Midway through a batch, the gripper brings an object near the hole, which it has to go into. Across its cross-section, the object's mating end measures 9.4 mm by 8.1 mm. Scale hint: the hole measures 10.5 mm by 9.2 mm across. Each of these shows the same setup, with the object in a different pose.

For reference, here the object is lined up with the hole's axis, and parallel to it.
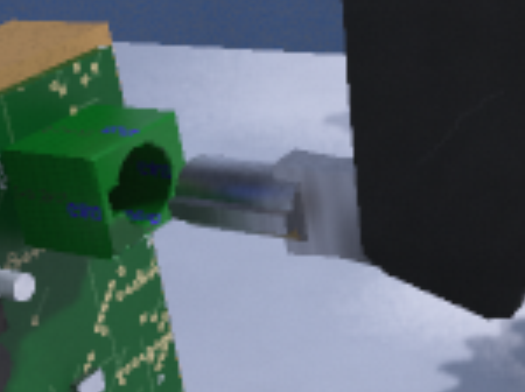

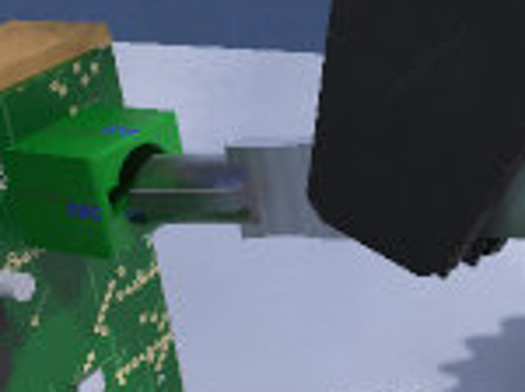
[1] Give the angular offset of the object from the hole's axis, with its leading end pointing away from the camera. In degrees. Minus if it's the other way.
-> +3
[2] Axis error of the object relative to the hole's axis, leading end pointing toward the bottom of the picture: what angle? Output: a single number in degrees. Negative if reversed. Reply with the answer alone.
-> +6
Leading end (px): [158, 188]
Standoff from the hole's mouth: 1.8 mm

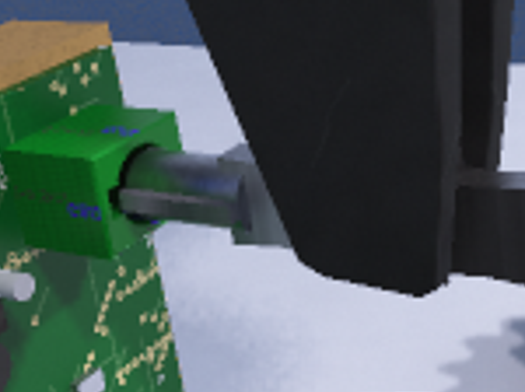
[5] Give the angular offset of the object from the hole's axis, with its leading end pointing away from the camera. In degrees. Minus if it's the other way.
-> 0
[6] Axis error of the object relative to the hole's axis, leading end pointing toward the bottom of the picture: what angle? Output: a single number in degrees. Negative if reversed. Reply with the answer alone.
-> 0
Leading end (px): [148, 182]
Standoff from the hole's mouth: 0.2 mm
